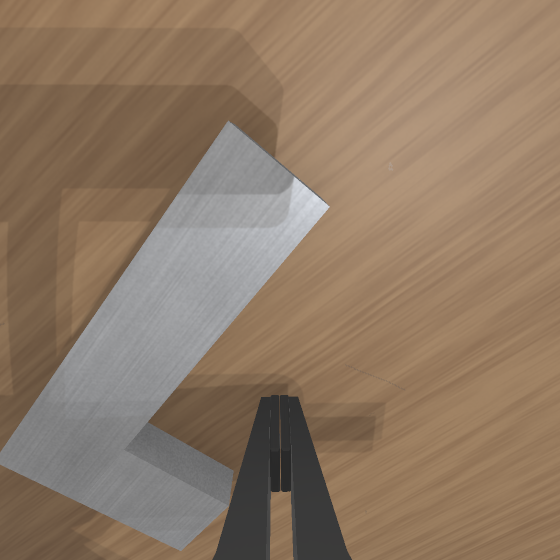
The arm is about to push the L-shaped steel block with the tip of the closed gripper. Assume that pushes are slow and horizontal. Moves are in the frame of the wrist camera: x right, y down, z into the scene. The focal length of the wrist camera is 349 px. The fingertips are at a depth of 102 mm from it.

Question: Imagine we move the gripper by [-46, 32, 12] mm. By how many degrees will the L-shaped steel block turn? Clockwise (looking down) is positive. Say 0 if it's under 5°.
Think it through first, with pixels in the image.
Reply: The push goes from [279, 413] to [139, 498].
In the image, it goes mostly left.
The center of mass is at [150, 380].
The push's line passes below the center of mass.
Pushing left, below the center of mass, turns it clockwise.
Answer: 26
